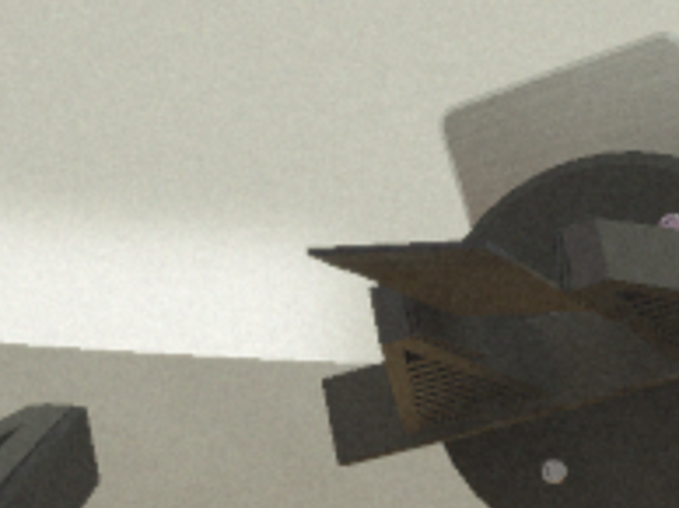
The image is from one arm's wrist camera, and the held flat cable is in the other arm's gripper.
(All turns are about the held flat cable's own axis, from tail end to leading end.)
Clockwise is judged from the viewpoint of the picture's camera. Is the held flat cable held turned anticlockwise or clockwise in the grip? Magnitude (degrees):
14° clockwise
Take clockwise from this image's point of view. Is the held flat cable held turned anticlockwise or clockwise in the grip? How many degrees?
14° clockwise
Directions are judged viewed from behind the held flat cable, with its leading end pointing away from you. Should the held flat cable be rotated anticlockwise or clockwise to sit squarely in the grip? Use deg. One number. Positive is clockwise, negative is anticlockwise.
14
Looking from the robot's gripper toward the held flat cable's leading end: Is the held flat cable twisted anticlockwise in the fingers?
yes
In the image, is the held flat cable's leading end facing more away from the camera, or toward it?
toward
